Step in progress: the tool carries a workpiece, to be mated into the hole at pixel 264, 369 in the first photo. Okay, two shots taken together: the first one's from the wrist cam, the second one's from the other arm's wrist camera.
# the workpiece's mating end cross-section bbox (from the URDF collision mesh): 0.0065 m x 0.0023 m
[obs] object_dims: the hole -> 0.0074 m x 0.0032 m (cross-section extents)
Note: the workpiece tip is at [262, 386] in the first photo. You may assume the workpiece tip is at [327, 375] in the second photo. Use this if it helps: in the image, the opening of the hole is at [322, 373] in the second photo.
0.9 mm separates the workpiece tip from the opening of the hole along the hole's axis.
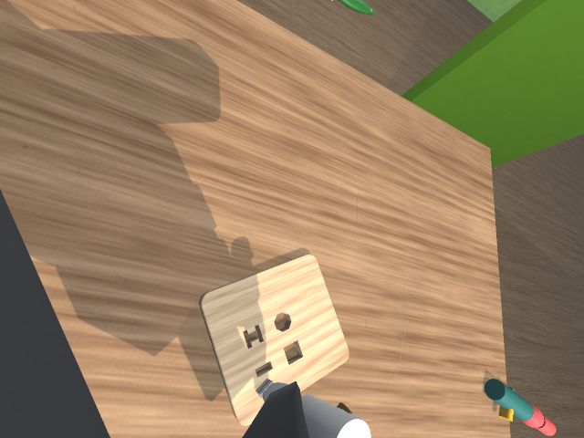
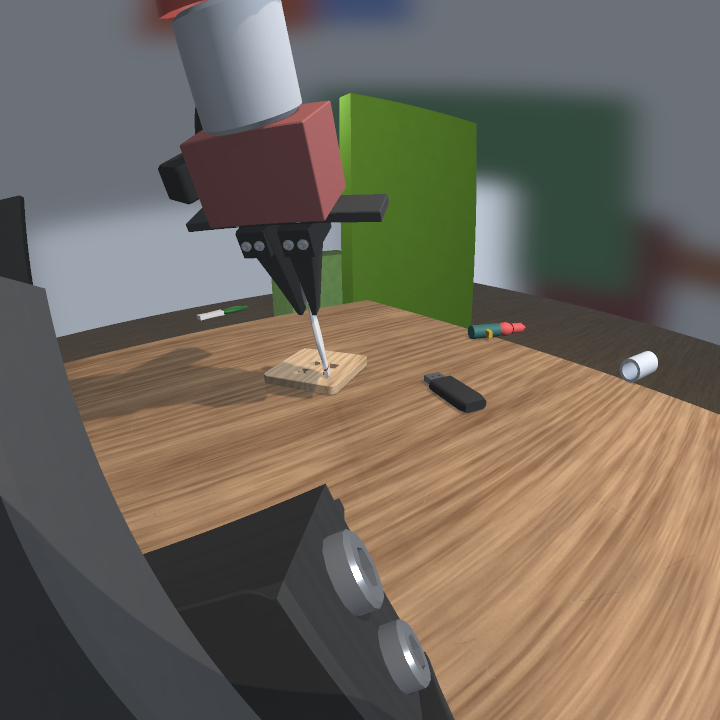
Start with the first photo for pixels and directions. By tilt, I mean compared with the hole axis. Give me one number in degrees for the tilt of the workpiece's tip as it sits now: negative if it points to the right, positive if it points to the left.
-7.3°
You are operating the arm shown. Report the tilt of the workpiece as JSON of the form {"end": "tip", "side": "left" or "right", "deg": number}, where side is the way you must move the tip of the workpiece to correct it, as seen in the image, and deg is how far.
{"end": "tip", "side": "left", "deg": 7.3}
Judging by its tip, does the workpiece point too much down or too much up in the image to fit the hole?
down
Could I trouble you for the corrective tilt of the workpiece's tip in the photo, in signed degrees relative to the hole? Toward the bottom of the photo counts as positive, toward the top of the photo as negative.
-7.8°
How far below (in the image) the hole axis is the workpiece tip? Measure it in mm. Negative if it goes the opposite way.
6.5
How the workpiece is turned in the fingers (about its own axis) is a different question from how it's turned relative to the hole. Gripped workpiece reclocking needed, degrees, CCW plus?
-11.5°
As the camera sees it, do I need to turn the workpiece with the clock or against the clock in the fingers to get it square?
with
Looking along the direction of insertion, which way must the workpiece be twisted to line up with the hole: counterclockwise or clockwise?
clockwise
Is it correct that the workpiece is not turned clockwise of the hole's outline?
Yes
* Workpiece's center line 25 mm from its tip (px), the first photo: [278, 396]
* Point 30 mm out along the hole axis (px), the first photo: [294, 388]
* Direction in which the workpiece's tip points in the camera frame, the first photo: [-0.31, 0.37, 0.88]
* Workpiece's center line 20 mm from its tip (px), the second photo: [320, 347]
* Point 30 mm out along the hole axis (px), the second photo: [320, 331]
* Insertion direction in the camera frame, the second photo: [0.01, 0.93, 0.36]
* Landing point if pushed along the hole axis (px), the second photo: [328, 376]
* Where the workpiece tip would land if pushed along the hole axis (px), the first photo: [262, 386]
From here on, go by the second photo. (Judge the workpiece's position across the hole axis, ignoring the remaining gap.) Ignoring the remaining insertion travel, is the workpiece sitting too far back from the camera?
No.
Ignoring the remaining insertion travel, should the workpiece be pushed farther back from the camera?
Yes.
